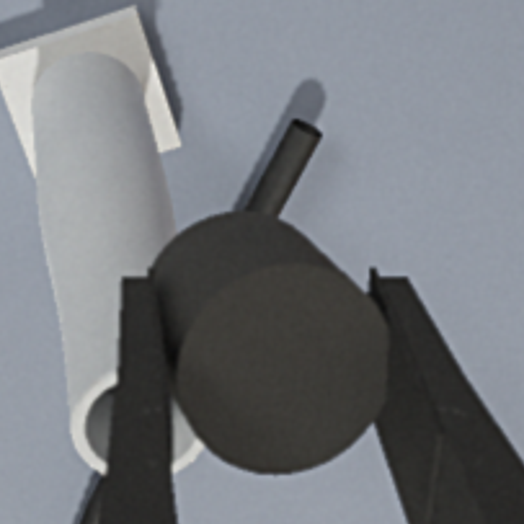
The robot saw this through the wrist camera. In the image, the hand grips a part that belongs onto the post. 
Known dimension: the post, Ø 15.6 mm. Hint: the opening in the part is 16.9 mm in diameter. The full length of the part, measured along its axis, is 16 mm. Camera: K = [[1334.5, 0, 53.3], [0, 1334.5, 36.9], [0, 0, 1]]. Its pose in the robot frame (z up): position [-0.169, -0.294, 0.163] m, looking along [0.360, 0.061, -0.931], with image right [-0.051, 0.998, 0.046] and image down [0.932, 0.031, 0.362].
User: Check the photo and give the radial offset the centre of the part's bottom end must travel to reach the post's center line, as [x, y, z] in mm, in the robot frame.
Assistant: [18.6, -7.5, 0.0]
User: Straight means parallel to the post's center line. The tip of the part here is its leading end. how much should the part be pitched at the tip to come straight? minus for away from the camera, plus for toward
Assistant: +10°
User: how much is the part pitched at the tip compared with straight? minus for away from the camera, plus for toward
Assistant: -10°
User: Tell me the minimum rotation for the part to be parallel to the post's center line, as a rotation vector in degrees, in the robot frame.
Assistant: [5, 12, 0]
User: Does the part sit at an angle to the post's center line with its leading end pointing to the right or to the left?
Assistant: Left
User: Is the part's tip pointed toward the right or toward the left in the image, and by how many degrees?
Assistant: Toward the left, 8°
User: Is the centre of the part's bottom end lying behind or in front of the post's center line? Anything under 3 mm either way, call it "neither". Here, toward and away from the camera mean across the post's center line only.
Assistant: In front
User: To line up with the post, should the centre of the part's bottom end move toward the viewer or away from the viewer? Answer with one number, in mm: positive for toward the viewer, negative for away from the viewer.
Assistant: -16
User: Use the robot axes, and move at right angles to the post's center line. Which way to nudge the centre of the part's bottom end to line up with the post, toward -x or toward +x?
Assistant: +x
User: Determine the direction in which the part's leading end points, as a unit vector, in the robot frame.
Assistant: [0.21, -0.09, -0.97]
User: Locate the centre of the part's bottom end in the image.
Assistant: [235, 304]
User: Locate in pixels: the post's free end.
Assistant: [142, 425]
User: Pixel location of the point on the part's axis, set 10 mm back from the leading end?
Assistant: [264, 343]
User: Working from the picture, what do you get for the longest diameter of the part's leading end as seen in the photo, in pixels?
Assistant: 197
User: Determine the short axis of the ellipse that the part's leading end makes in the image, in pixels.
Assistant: 181
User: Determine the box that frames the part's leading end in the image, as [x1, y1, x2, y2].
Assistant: [139, 210, 328, 397]
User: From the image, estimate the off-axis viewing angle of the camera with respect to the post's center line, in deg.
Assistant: 38
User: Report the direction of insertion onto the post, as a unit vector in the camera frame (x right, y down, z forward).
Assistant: [-0.05, -0.36, 0.93]
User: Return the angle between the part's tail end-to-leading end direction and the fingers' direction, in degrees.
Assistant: 15
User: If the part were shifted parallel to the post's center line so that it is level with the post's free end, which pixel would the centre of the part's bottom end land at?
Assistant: [227, 279]
